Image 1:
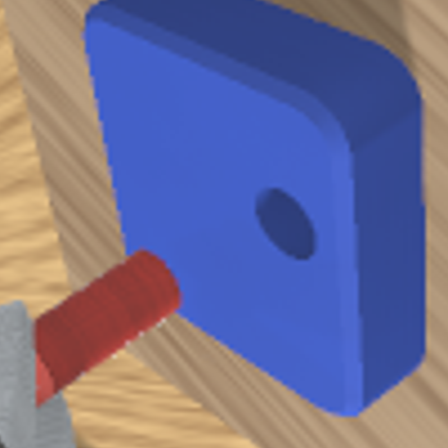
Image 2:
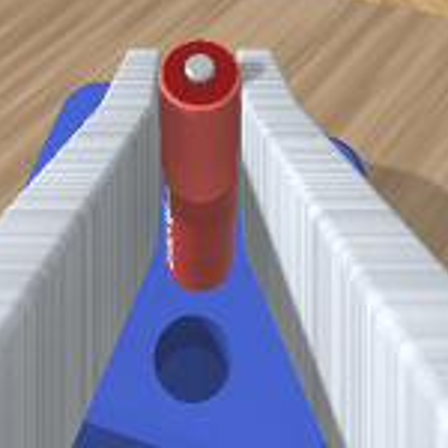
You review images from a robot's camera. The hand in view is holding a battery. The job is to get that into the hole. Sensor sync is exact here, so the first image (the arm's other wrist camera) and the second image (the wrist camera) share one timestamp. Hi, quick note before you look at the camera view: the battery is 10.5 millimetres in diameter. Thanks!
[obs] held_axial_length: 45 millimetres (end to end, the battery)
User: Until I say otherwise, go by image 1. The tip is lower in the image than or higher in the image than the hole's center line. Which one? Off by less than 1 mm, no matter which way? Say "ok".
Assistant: higher
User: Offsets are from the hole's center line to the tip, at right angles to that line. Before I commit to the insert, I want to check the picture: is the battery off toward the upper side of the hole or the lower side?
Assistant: It's off toward the upper side in the picture.
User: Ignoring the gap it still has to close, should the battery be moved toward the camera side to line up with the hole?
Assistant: Yes
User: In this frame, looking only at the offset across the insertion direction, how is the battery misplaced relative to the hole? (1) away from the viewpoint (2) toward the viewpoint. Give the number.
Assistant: 1
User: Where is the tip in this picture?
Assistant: [159, 279]
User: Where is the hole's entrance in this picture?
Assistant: [285, 223]
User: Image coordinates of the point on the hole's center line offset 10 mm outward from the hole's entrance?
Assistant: [235, 258]
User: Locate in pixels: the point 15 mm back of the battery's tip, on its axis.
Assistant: [79, 333]
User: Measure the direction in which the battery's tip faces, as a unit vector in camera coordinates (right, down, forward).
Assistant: [0.80, -0.51, 0.33]
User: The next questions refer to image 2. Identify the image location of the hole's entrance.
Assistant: [192, 357]
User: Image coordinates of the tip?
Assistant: [199, 256]
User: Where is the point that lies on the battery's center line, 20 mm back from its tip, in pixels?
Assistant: [199, 181]
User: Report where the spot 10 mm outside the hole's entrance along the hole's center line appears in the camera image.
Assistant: [192, 326]
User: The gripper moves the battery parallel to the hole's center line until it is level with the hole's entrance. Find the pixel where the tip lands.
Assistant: [199, 320]
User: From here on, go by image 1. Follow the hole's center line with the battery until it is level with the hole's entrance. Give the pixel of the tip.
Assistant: [259, 211]
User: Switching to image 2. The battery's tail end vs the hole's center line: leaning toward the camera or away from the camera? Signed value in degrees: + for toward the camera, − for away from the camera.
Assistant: 0.0
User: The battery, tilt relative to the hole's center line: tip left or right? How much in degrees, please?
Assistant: 0.0 deg
